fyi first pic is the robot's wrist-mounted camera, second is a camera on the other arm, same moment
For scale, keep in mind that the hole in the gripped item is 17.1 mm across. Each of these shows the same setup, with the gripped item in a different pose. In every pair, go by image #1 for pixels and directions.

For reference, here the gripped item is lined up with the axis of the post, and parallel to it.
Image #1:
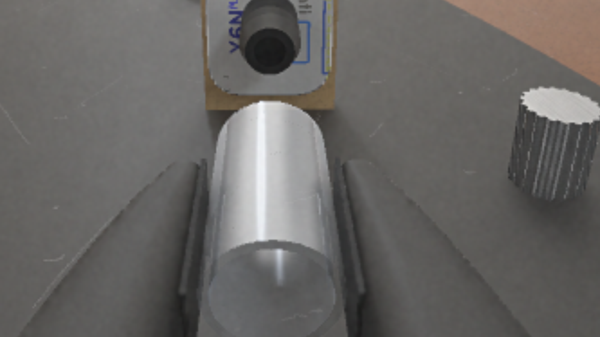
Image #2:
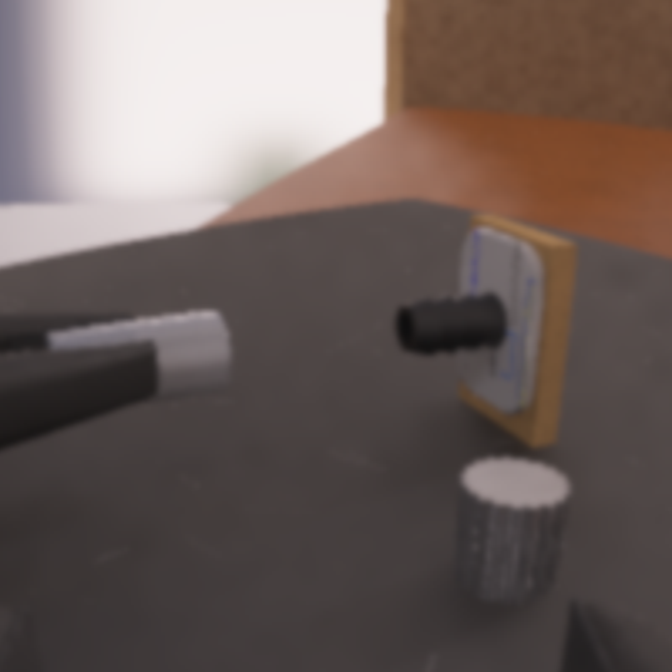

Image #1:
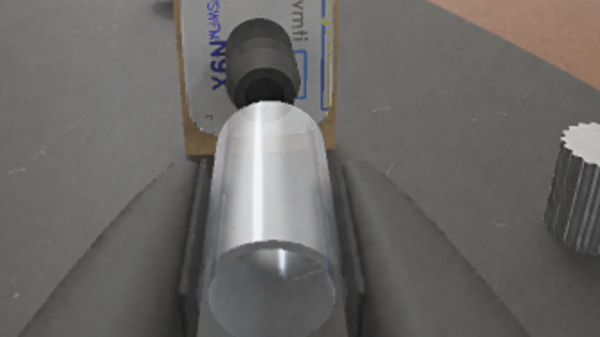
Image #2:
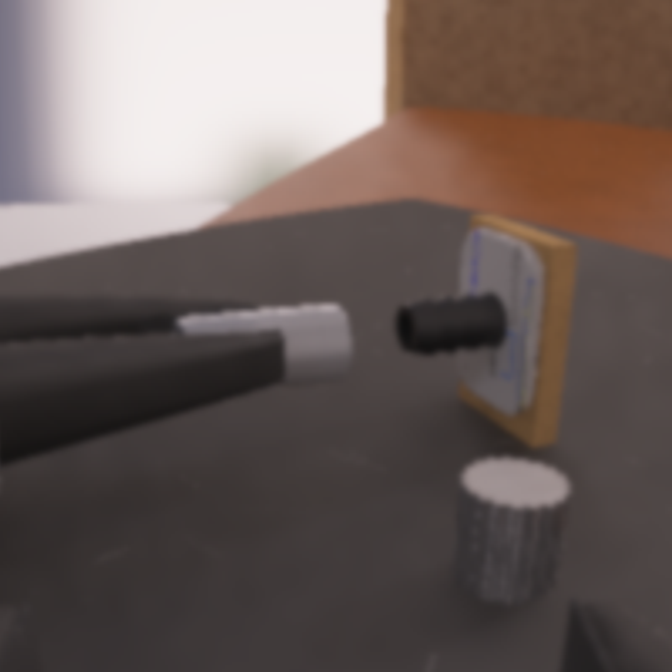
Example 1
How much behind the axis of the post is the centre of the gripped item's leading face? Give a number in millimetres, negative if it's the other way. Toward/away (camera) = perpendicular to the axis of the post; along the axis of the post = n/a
2.0
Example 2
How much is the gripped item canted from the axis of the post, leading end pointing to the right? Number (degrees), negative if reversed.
3
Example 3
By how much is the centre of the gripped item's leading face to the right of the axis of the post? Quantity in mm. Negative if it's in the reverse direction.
-0.2
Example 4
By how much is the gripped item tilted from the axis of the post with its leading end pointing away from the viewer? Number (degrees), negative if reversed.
1
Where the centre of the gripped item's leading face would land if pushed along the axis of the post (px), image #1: (264, 104)
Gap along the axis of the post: 19.9 mm
